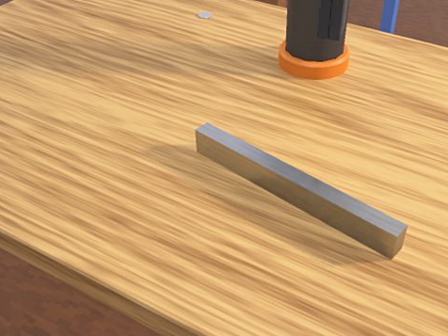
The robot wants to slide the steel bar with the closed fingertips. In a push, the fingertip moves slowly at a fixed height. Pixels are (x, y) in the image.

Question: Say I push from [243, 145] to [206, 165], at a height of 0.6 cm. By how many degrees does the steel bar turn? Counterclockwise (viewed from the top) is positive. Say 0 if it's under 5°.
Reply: 17

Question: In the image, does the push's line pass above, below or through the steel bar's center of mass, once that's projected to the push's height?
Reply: Above it

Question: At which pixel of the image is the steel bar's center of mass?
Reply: [290, 184]
